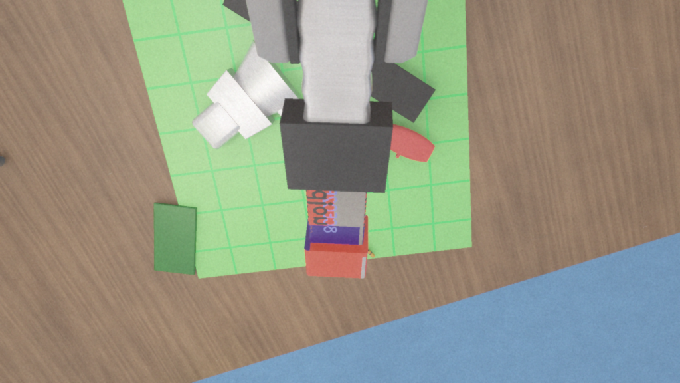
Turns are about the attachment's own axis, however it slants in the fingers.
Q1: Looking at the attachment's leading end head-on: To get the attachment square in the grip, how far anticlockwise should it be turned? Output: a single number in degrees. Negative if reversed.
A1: -3.1
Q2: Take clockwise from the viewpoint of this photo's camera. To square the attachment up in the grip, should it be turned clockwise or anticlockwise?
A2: Anticlockwise
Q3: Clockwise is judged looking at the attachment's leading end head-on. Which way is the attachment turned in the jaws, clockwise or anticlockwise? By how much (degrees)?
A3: Anticlockwise, 3.1 degrees
